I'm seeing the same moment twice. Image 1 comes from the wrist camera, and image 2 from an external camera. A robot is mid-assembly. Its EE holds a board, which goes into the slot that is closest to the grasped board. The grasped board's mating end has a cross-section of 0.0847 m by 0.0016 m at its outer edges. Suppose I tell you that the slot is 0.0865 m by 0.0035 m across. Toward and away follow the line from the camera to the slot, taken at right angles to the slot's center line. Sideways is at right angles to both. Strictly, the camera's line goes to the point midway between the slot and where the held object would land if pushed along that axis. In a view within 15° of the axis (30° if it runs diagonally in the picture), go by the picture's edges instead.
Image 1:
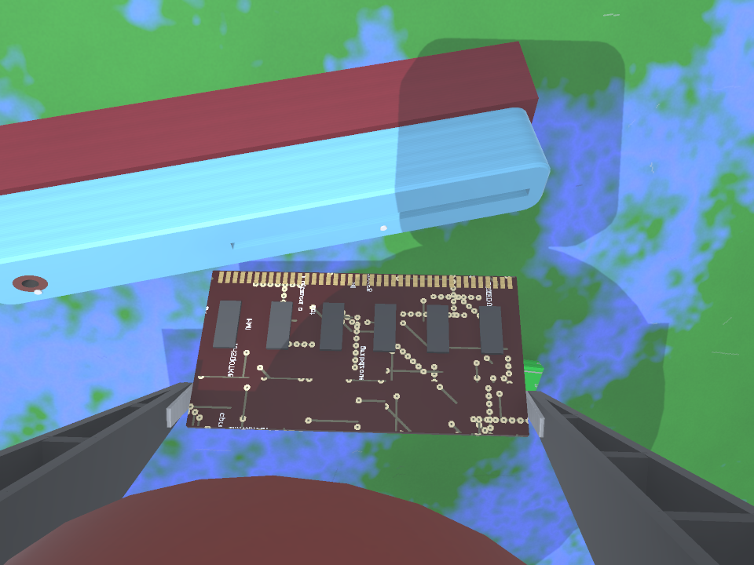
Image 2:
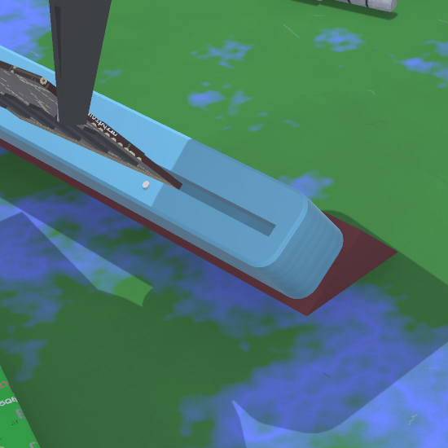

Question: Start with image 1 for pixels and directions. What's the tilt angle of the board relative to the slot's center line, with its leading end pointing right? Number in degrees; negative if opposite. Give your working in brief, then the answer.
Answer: Leading end at (363, 274)
30 mm back along its center line: (359, 375)
If it were straight, that would be at (386, 373)
The difference has a component of 27.5 px left
At about 3.88 px/mm, that's 27.5 / 3.88 = 7.1 mm
Its rear end leans asin(7.1 / 30) = 14° that way, so its leading end points right
=> 14

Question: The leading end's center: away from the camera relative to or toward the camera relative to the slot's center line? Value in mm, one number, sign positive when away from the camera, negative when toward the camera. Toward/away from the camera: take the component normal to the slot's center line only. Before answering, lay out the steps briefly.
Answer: Image 1: leading end at (363, 274), slot at (383, 218)
Image 2: leading end at (94, 149), slot at (156, 170)
Let g be the gap along the axis, d the offset away from image 1's camera, and s the offset to the right in image 1
s ≈ -9.1 mm
In image 1 it looks 13.6 mm out along the axis: 0.83 g + 0.55 d + 0.02 s = 13.6
In image 2 it looks 5.9 mm across the axis (down is positive): 0.96 d - 0.27 s = 5.9
Solving: g = 14.2 mm, d = 3.6 mm
=> 3.6
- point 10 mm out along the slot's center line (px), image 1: (390, 247)
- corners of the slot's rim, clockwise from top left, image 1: (231, 243), (529, 188), (526, 195), (234, 249)
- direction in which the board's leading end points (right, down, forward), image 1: [0.03, -0.88, 0.48]
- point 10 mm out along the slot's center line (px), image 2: (135, 153)
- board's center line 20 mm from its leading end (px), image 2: (36, 105)
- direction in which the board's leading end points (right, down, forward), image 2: [0.54, 0.49, 0.68]
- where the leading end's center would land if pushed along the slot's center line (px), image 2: (125, 173)
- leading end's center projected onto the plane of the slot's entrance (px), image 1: (354, 233)

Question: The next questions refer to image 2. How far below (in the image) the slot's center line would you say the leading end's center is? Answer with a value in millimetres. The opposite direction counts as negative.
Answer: 5.8
